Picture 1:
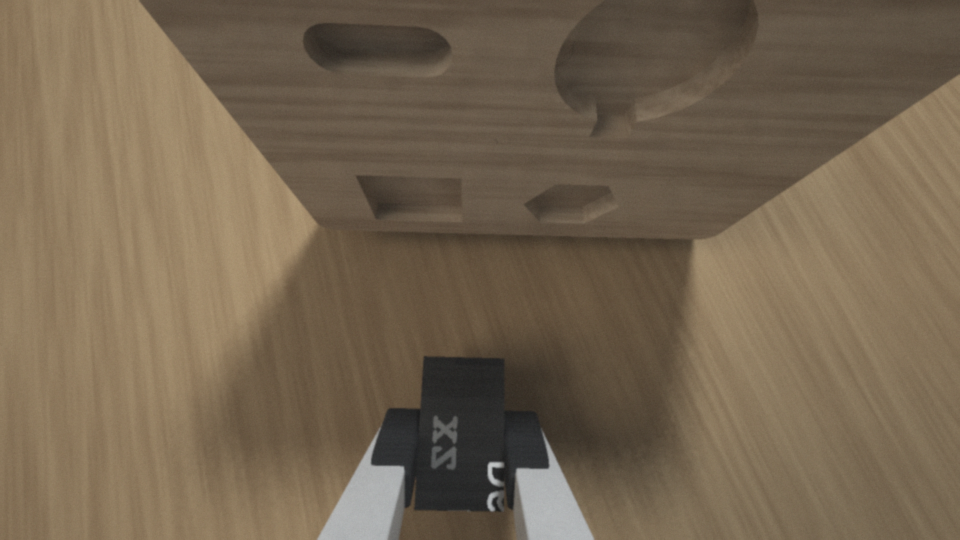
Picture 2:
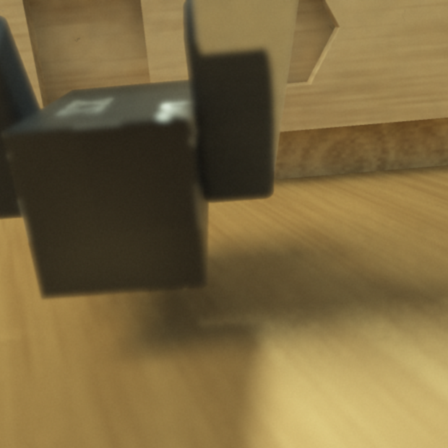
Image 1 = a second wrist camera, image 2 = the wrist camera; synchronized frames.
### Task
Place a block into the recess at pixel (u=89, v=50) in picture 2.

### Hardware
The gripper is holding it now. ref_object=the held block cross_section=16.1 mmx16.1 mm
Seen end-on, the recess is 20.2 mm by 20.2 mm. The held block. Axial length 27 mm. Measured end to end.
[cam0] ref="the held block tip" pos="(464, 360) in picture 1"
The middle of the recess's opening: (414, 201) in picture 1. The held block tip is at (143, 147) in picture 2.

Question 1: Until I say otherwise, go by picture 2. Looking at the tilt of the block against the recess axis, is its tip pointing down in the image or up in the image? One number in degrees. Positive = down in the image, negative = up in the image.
-0.9

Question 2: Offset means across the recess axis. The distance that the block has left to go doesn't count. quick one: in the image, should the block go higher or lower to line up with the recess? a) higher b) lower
a

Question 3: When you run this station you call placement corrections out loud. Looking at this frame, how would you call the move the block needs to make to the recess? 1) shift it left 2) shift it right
1
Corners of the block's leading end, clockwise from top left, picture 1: (423, 356), (504, 358), (498, 364), (429, 362)
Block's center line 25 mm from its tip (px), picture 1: (459, 488)
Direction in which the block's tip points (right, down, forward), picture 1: [0.02, -0.96, 0.29]
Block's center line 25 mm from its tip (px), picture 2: (114, 206)
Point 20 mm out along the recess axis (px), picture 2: (63, 58)
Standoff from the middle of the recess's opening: 32.1 mm
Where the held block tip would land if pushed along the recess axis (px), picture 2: (161, 110)
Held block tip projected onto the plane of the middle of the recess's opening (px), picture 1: (467, 224)
